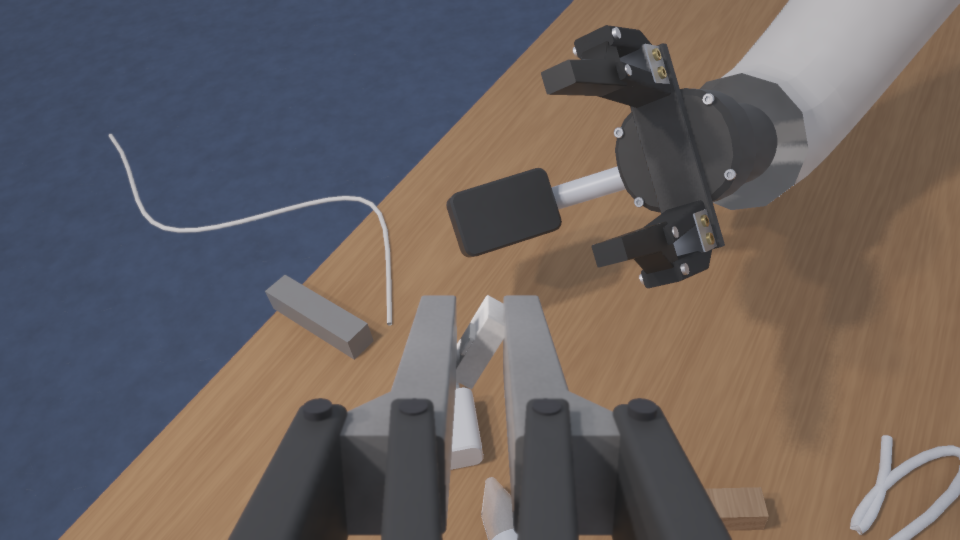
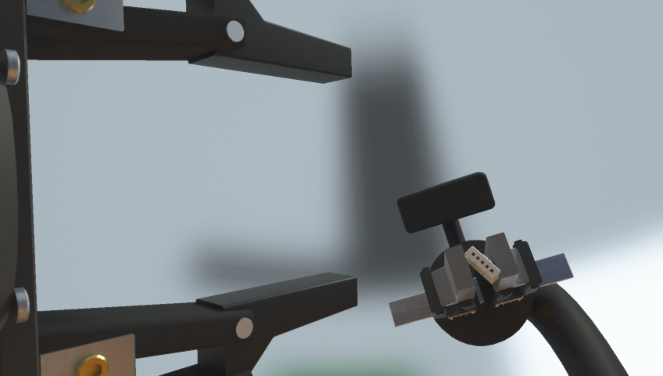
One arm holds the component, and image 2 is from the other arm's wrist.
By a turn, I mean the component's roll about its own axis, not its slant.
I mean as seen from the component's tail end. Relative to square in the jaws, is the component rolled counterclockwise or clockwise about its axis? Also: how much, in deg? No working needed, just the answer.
Clockwise, 30°
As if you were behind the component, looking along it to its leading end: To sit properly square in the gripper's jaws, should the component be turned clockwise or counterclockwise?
Counterclockwise
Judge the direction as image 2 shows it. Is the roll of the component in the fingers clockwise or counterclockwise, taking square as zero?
Counterclockwise
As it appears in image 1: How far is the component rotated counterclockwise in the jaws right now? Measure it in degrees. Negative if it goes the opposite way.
-30
